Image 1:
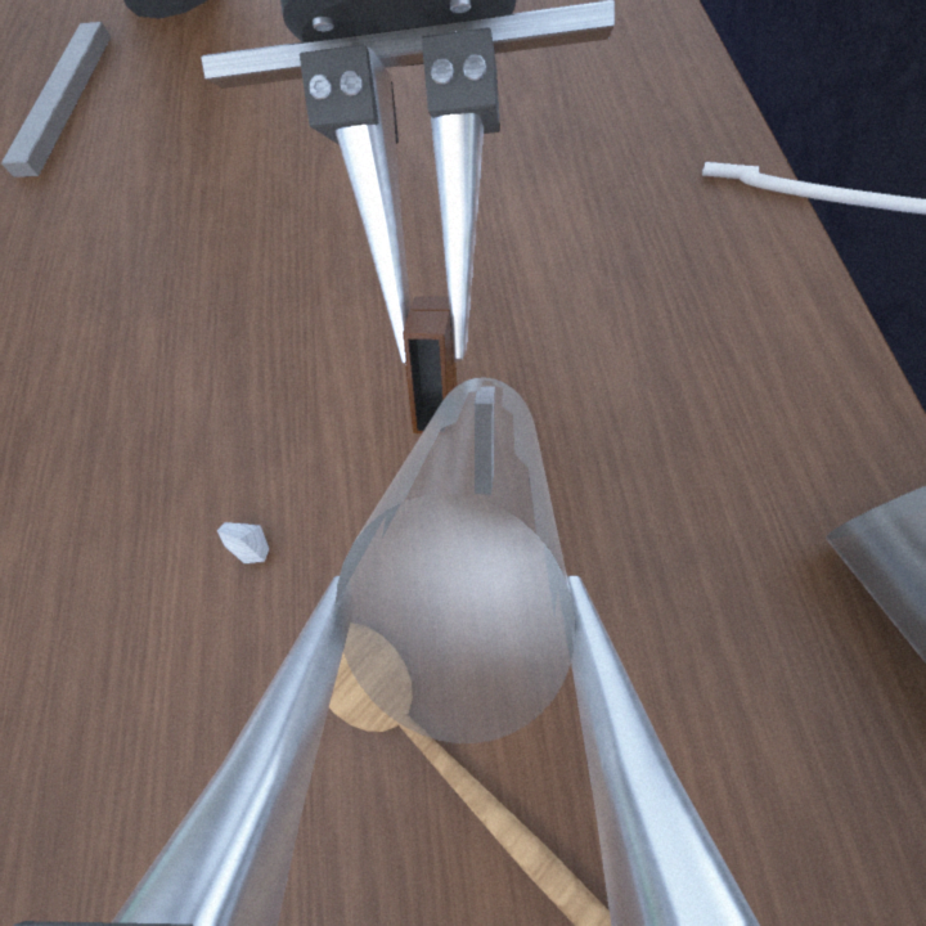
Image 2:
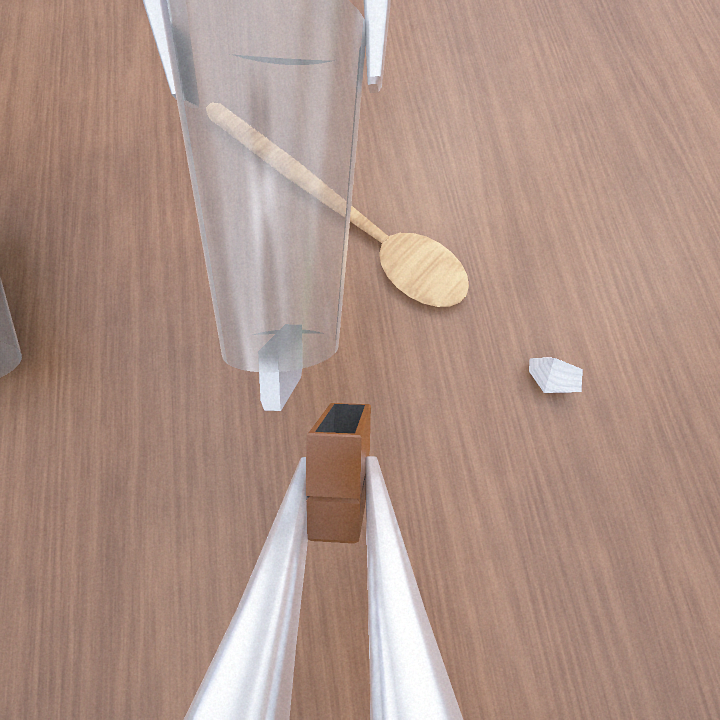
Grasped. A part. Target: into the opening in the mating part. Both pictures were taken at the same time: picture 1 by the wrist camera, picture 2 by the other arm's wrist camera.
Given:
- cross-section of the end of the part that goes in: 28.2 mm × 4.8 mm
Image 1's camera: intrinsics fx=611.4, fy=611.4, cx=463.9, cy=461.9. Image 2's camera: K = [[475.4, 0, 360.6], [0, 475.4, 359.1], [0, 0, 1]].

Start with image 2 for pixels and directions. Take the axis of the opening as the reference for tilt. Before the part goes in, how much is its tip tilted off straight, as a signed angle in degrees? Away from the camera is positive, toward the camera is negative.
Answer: +12°

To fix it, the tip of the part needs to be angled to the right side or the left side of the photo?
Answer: It needs to be angled to the left side.

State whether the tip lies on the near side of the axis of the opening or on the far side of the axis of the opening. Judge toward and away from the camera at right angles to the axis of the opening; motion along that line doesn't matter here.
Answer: Far side
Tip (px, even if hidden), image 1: (487, 426)
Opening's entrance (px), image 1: (427, 387)
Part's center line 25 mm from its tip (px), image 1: (480, 466)
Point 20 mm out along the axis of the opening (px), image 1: (417, 428)
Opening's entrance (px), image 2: (343, 416)
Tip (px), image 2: (284, 392)
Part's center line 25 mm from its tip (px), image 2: (281, 302)
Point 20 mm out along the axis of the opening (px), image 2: (344, 336)
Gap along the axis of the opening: 3.6 mm
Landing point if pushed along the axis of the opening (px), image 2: (284, 405)
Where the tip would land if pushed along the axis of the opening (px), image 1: (487, 419)
